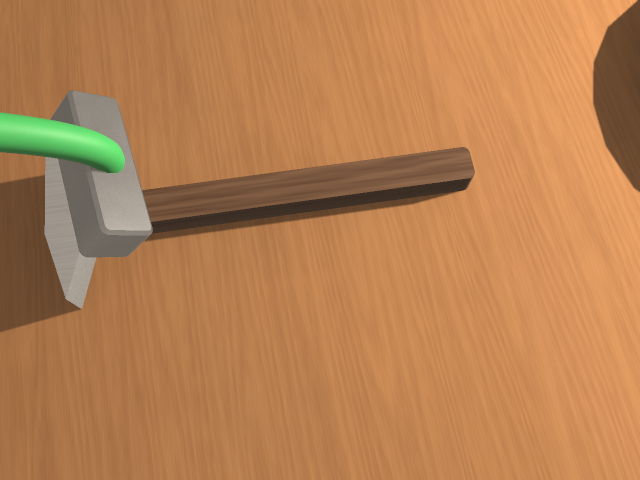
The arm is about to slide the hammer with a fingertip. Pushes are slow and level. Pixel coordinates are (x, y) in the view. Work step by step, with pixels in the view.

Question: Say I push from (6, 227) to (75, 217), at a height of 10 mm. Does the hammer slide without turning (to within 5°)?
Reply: Center of mass: (103, 212)
The line of the push goes through the center of mass.
That leaves almost no lever to turn it.
Answer: Yes.
